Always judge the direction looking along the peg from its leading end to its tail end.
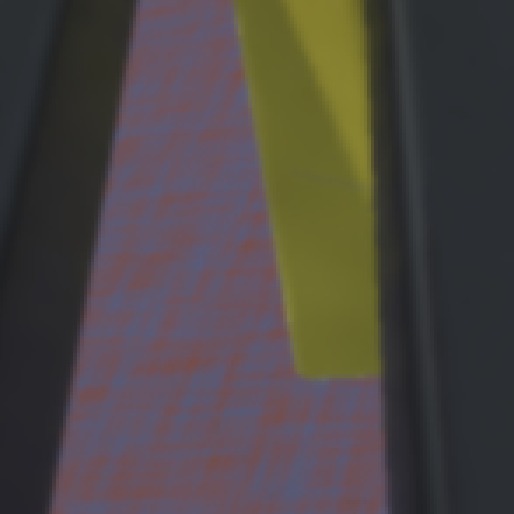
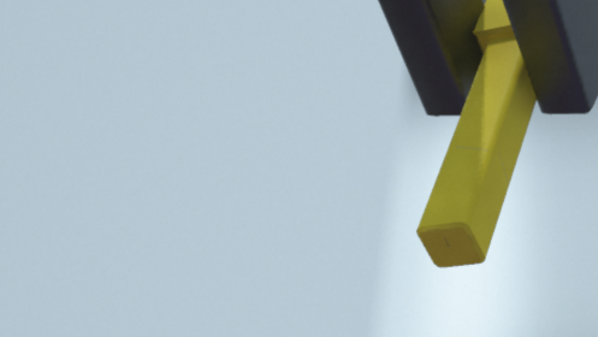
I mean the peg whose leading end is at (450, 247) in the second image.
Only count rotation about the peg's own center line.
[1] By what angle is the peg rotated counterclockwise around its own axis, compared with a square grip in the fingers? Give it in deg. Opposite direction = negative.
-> 4.2
